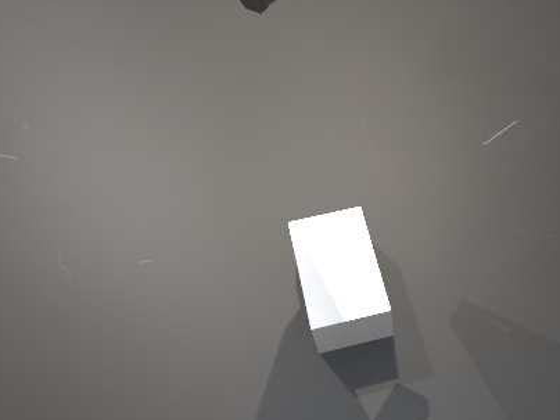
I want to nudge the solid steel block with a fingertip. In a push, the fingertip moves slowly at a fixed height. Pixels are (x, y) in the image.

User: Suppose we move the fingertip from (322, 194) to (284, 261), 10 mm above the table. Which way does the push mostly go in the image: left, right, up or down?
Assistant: down

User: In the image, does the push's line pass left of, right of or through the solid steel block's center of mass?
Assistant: Left of it

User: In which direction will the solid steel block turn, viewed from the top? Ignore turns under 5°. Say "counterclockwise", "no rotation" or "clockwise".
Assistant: counterclockwise
